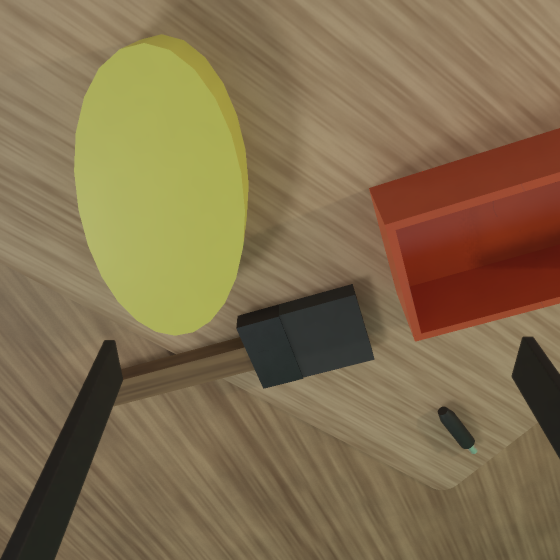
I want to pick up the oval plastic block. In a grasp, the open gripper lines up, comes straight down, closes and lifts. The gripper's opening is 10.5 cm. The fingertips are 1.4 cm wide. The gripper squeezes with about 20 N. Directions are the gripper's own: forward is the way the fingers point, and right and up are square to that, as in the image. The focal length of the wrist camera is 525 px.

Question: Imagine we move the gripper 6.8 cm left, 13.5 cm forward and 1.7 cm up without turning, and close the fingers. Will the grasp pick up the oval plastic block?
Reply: Yes

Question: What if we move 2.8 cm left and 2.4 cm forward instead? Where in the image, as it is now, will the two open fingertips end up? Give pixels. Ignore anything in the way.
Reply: (51, 311) and (394, 308)
